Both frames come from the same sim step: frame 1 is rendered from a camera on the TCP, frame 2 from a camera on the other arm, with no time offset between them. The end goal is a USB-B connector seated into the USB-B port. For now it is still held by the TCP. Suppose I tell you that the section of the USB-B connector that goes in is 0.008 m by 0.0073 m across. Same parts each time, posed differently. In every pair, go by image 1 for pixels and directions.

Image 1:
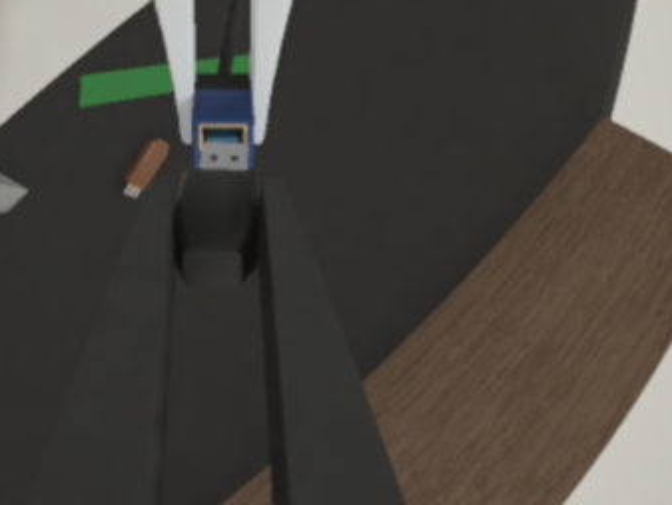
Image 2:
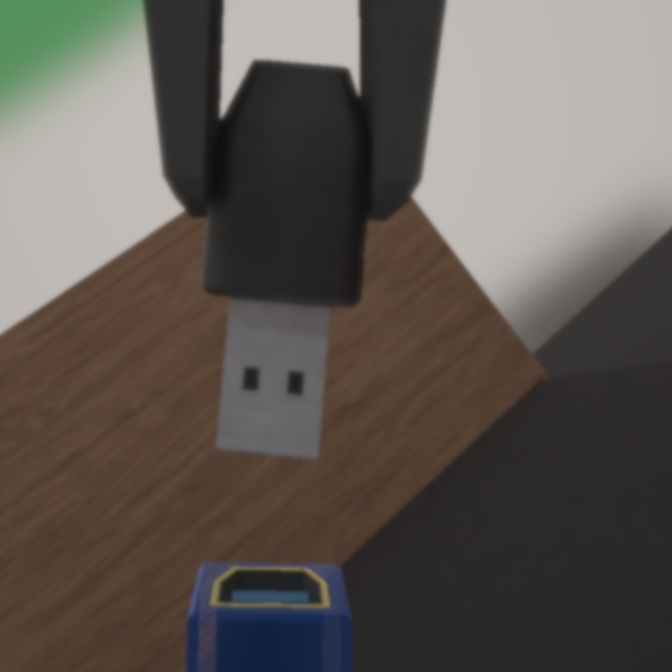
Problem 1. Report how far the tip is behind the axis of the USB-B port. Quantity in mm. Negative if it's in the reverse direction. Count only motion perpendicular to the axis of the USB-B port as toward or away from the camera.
-4
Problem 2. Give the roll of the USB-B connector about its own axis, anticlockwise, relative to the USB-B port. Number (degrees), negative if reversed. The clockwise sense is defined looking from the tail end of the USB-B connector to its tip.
0
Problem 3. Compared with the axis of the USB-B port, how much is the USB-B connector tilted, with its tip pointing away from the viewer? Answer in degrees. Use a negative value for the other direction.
2
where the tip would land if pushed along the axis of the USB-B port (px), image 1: (225, 127)

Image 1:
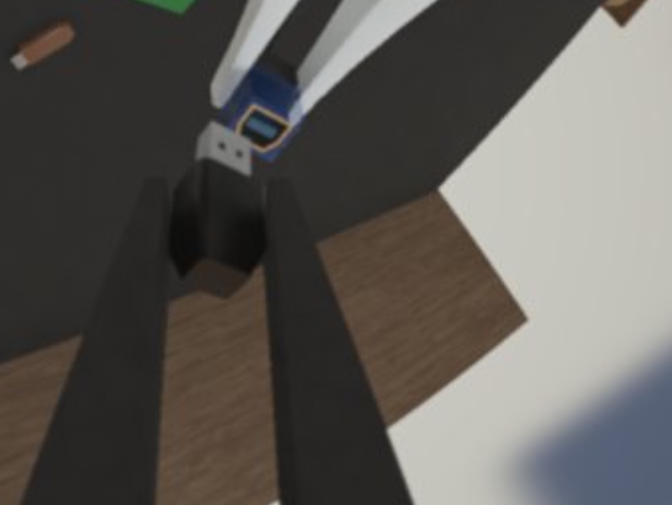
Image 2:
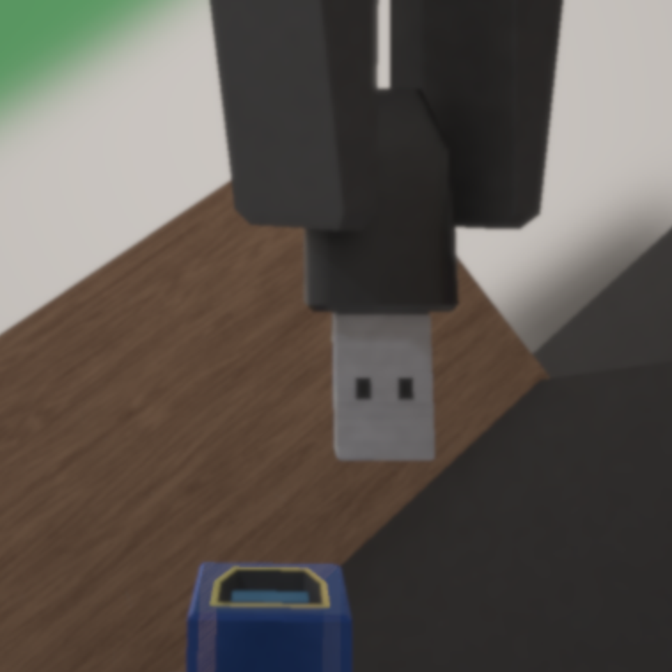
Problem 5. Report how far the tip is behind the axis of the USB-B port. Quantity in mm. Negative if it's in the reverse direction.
-5
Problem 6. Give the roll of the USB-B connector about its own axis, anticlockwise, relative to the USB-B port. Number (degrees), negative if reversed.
0
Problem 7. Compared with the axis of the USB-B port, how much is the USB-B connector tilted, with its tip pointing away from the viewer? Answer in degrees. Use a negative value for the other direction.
-2
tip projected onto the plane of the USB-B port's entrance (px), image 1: (221, 109)

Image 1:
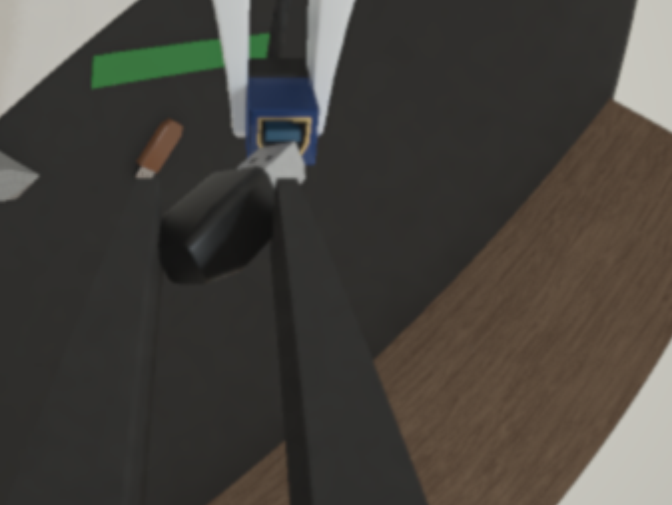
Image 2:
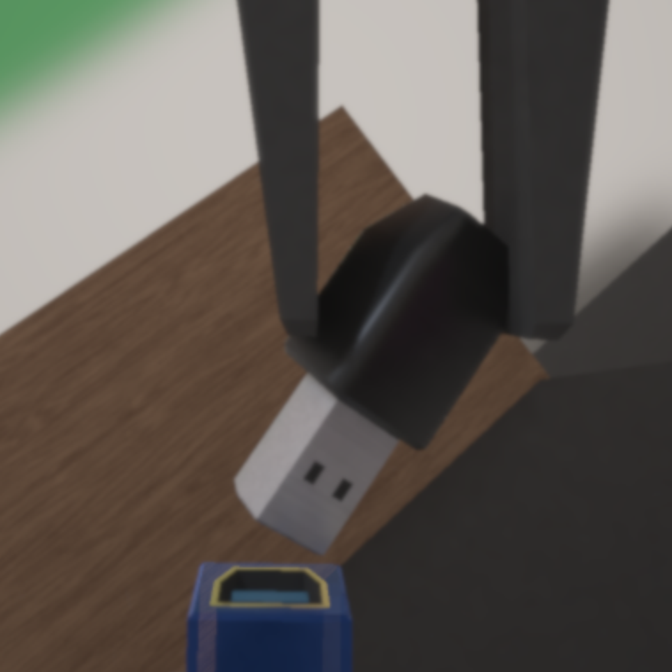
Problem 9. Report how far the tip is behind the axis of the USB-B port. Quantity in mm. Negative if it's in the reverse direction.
2
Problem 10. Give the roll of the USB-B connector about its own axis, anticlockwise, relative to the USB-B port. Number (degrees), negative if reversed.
30
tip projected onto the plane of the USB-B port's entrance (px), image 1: (282, 146)

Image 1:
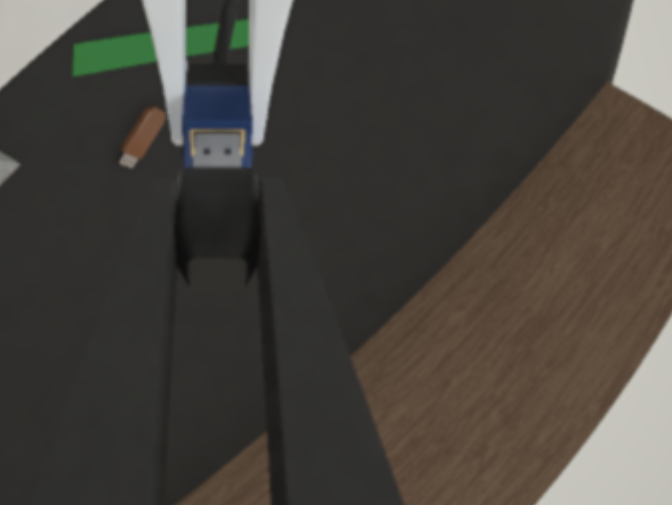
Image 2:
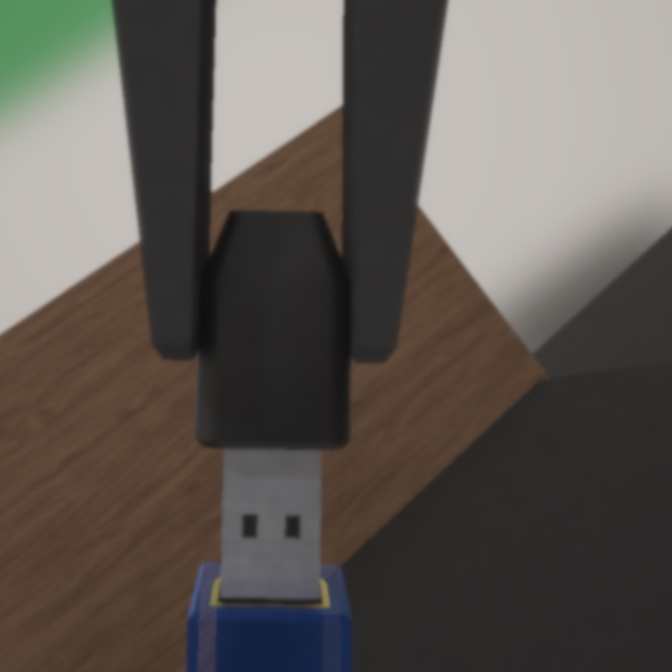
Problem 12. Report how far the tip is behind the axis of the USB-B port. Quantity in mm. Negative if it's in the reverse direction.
0
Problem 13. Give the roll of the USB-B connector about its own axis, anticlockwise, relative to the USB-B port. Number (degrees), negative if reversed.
0
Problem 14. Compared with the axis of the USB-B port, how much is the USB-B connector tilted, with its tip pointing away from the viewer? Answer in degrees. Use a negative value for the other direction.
0
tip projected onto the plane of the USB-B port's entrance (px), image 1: (217, 149)

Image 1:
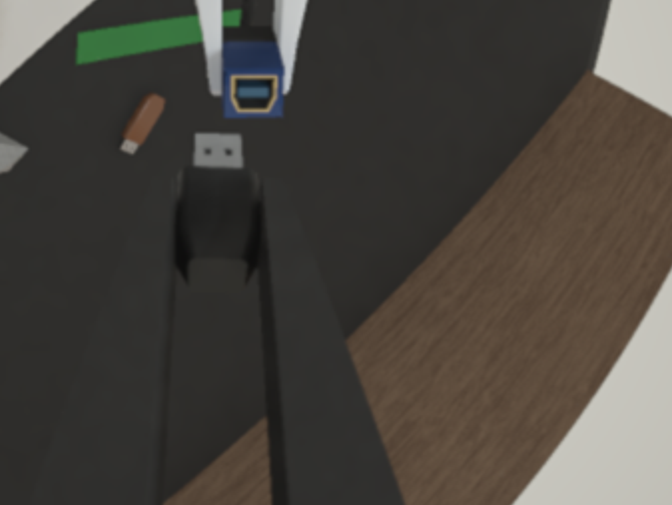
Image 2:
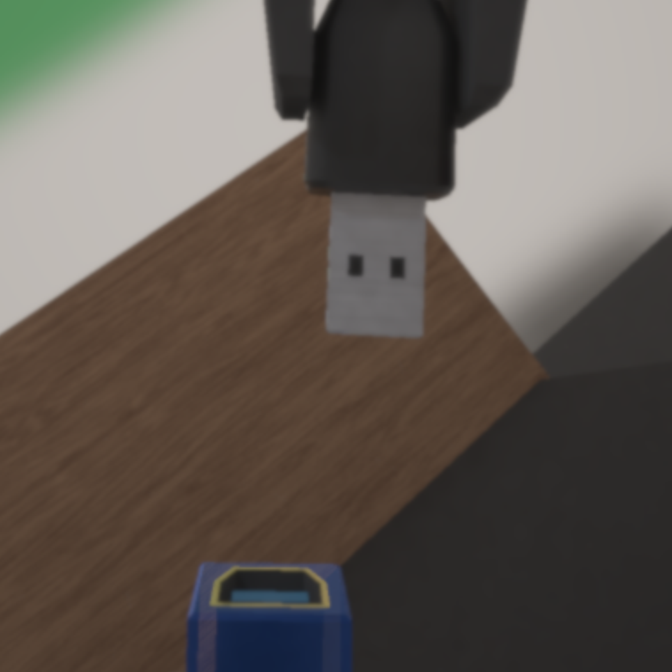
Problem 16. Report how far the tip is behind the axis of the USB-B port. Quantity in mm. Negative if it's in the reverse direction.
-2
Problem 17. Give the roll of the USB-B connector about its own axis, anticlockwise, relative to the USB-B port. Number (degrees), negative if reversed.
-3
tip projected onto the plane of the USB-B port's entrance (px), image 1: (213, 92)

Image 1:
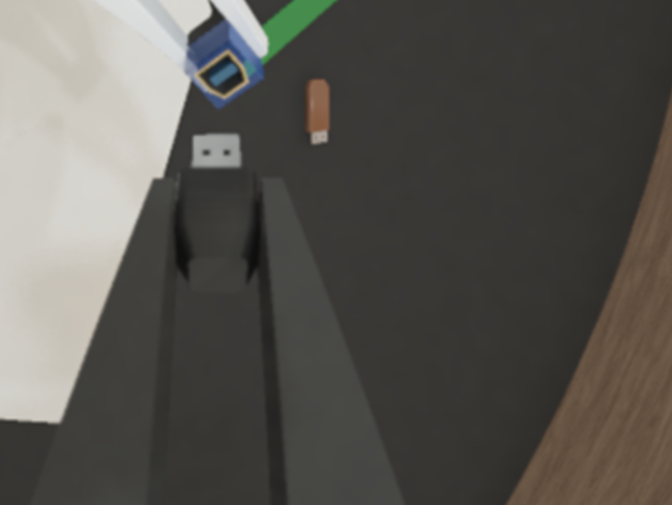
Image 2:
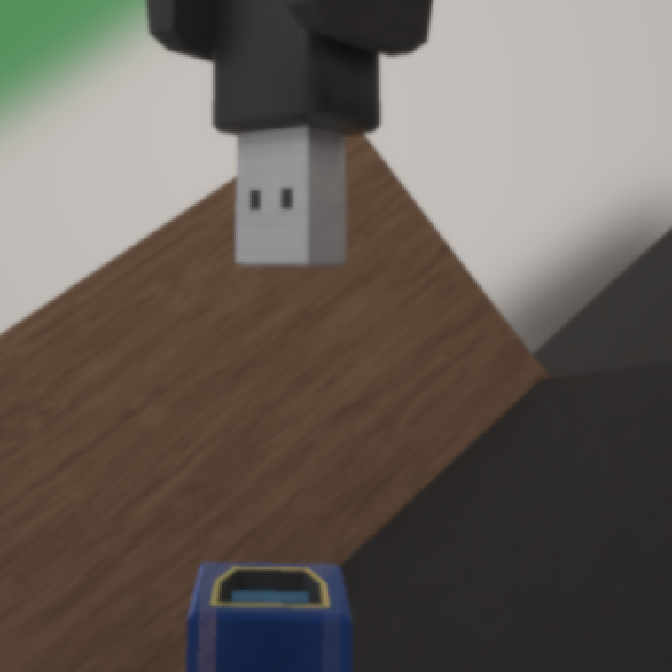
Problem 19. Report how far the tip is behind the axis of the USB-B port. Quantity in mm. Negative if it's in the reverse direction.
1
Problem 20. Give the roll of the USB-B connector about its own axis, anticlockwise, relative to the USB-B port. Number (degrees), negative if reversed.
-39
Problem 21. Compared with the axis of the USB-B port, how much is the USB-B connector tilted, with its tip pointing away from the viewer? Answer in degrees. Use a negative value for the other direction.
0
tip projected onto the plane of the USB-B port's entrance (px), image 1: (216, 81)
